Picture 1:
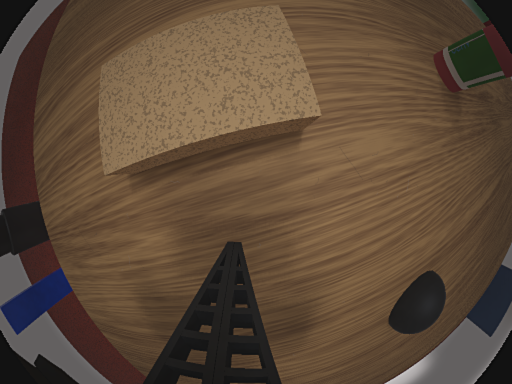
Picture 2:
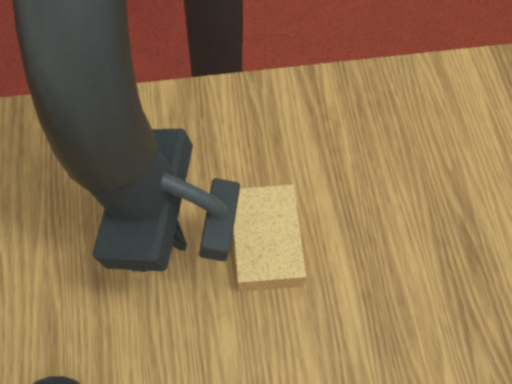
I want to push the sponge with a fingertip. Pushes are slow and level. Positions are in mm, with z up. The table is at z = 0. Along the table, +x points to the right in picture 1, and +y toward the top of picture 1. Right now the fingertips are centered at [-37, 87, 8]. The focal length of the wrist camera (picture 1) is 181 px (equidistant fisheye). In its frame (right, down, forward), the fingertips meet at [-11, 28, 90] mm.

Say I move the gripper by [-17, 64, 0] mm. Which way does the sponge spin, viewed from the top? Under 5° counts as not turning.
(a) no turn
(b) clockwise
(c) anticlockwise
a

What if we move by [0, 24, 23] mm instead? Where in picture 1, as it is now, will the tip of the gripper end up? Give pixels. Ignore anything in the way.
[226, 214]

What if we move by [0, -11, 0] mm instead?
[235, 264]
